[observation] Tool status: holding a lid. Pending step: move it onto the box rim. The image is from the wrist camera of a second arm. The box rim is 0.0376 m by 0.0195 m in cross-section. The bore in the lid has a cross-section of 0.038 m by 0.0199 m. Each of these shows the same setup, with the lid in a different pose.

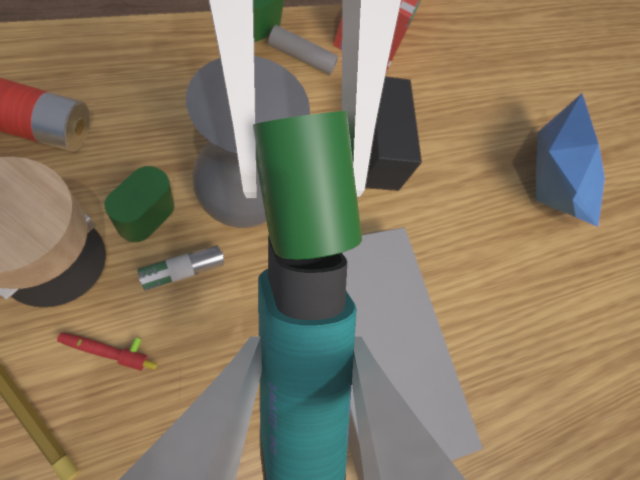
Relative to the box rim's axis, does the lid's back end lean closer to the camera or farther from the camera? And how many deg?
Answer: farther, 5°
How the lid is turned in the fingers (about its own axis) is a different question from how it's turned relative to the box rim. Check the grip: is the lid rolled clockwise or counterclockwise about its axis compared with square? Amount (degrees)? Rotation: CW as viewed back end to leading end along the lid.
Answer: 0°
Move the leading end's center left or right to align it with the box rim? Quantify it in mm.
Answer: left, 2.0 mm
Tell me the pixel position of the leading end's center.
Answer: [312, 238]
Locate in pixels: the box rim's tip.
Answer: [304, 247]

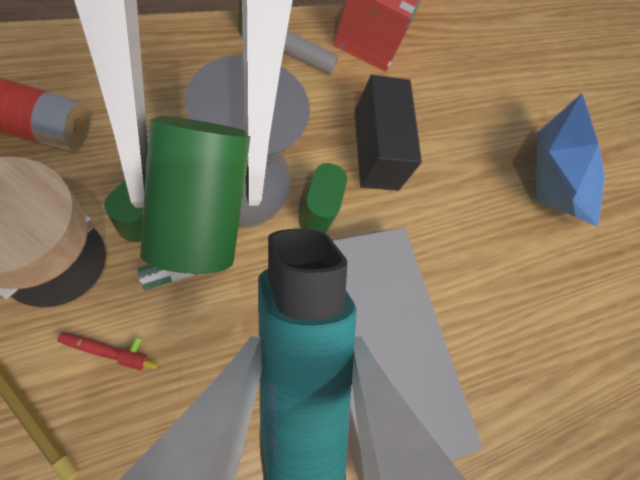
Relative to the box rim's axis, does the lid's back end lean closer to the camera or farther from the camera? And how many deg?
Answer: farther, 2°
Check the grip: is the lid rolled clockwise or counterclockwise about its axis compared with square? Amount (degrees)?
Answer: 0°
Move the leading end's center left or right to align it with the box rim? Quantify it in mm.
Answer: right, 32.3 mm
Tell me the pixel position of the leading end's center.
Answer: [190, 245]
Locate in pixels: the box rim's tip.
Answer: [304, 247]

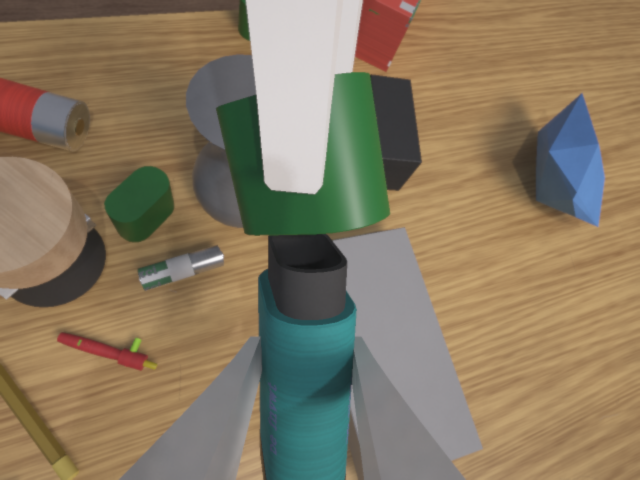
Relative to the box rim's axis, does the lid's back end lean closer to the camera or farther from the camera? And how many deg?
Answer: farther, 6°
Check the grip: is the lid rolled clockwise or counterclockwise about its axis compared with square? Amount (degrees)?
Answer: clockwise, 24°
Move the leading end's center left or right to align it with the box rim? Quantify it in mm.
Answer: left, 2.3 mm
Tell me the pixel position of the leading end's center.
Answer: [313, 223]
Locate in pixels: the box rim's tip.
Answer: [304, 247]

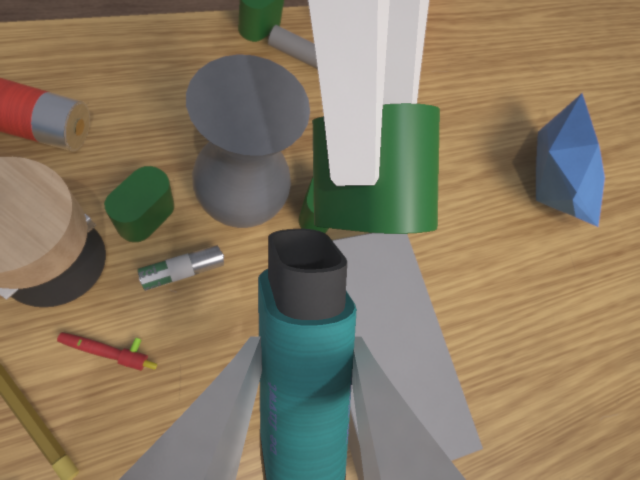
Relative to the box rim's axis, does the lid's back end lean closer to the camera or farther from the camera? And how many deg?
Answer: farther, 11°
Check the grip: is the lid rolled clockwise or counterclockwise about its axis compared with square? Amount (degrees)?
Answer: clockwise, 27°
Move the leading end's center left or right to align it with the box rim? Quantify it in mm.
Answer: left, 19.6 mm
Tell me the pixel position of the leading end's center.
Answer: [371, 227]
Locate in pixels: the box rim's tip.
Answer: [304, 247]

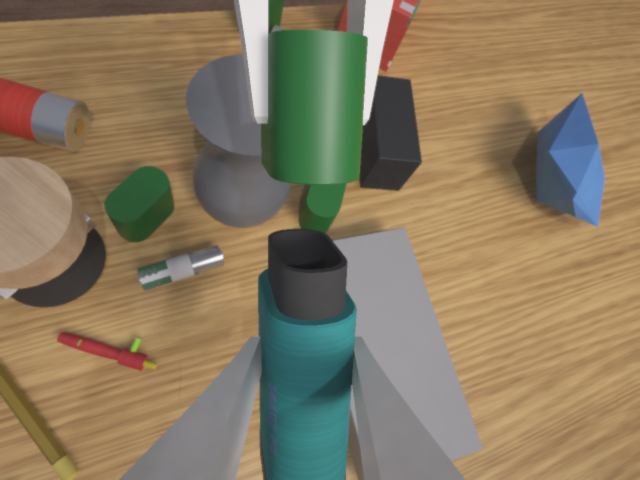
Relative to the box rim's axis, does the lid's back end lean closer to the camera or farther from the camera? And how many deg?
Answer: 0°
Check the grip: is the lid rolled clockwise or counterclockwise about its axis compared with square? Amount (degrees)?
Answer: 0°
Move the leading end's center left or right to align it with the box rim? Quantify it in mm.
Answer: 0.0 mm
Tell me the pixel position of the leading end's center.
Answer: [306, 170]
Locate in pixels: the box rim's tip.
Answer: [304, 247]

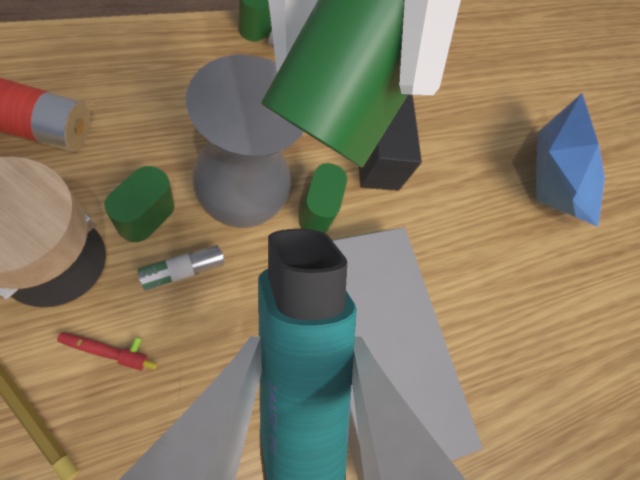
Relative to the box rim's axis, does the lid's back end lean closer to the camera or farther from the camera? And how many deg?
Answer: farther, 6°
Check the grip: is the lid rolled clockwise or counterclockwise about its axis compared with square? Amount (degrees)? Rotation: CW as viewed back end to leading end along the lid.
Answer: counterclockwise, 22°
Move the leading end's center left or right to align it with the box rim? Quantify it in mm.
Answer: left, 2.3 mm
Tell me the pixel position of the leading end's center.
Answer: [316, 138]
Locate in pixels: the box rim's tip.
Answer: [304, 247]

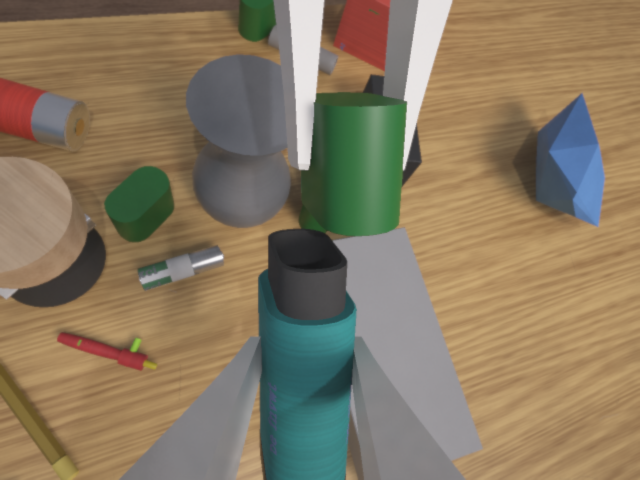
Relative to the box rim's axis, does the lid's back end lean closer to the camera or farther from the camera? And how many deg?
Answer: closer, 5°
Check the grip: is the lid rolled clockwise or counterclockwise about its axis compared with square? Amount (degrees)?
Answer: counterclockwise, 1°
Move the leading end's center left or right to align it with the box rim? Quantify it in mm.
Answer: left, 12.2 mm
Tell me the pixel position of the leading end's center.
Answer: [347, 210]
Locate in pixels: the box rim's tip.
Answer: [304, 247]

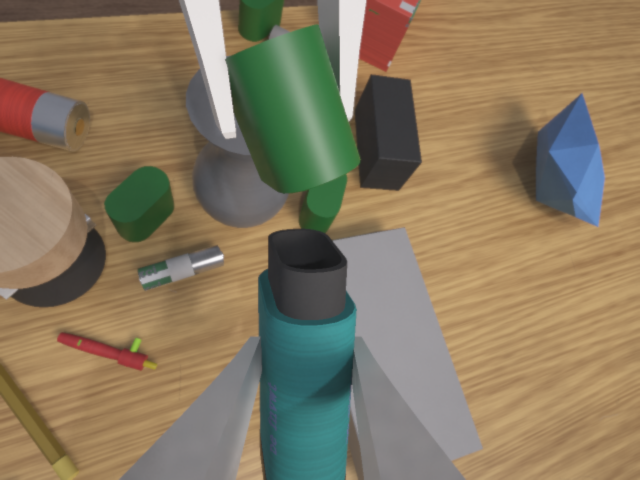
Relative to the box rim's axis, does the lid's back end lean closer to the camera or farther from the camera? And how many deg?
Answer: closer, 4°
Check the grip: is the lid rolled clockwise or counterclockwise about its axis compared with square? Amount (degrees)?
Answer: 0°
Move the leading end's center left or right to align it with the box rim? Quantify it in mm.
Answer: 0.0 mm
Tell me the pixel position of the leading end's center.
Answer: [306, 170]
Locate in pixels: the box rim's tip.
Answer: [304, 247]
